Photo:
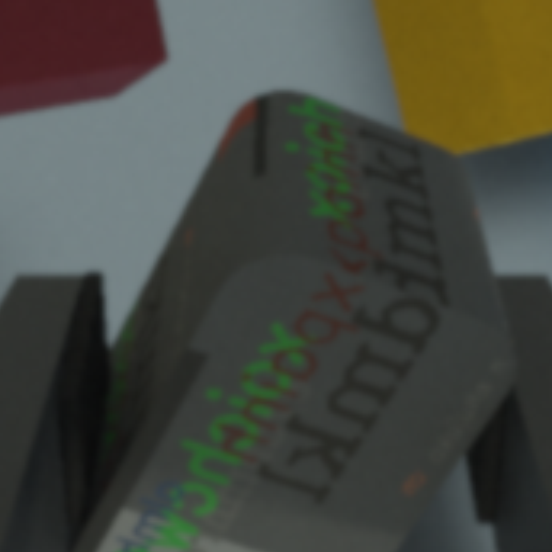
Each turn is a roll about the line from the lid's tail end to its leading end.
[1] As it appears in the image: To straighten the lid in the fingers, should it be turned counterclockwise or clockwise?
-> counterclockwise
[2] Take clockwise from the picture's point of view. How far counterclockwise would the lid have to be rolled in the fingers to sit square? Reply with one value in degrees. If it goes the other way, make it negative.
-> 25
